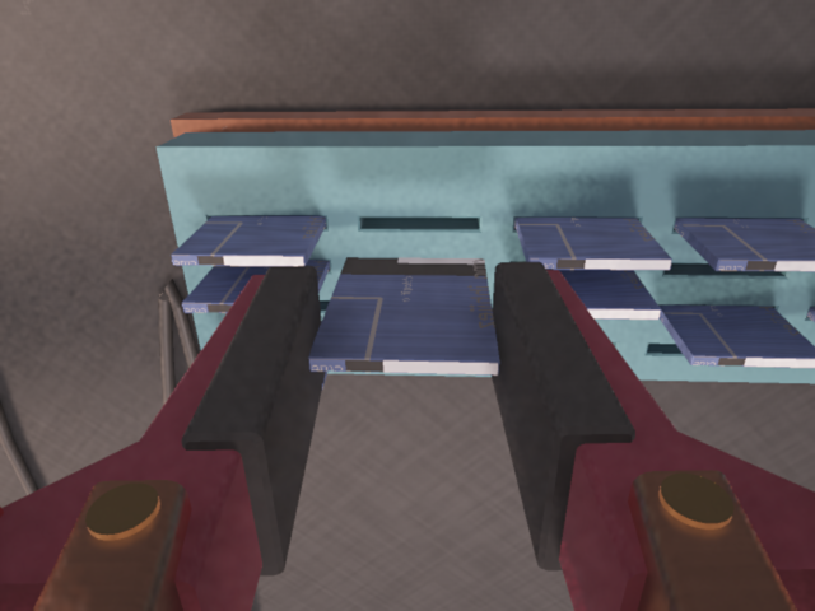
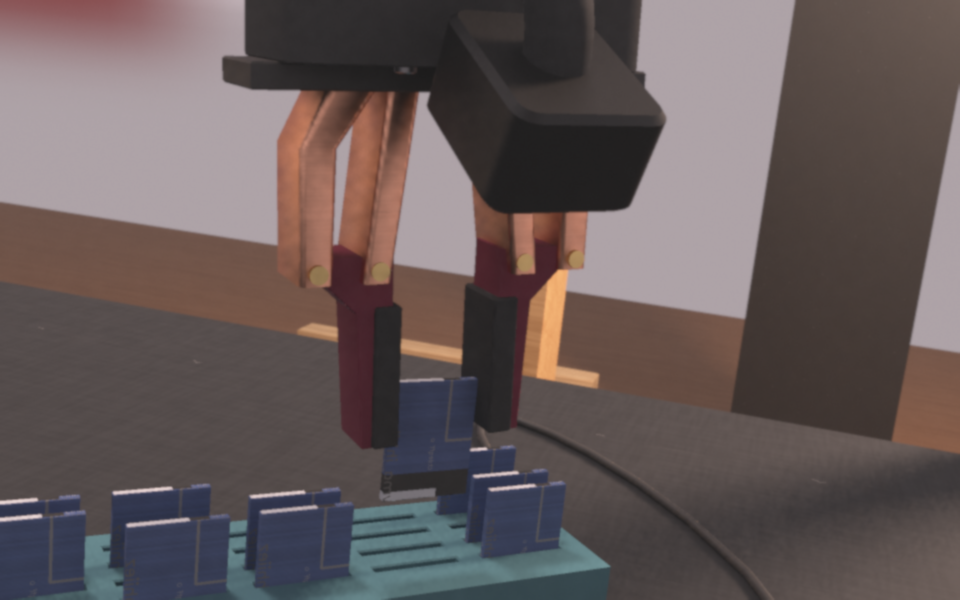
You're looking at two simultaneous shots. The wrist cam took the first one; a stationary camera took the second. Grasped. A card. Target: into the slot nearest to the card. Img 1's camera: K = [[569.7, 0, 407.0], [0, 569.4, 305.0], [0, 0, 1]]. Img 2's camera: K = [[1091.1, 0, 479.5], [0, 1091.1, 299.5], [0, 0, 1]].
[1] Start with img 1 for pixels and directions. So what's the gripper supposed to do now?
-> It's lined up and straight, so guide it straight in.
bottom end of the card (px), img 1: [415, 263]
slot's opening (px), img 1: [419, 224]
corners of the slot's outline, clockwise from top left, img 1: [359, 217], [480, 218], [479, 230], [360, 229]
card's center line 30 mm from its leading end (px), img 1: [403, 358]
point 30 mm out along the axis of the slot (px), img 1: [412, 290]
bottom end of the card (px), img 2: [423, 496]
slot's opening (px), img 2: [416, 563]
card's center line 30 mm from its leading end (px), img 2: [434, 387]
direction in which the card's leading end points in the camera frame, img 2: [-0.10, 0.97, 0.21]
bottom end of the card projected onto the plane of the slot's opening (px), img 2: [416, 563]
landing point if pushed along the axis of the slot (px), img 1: [419, 224]
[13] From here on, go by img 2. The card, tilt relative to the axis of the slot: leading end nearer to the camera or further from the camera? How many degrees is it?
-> 0 deg
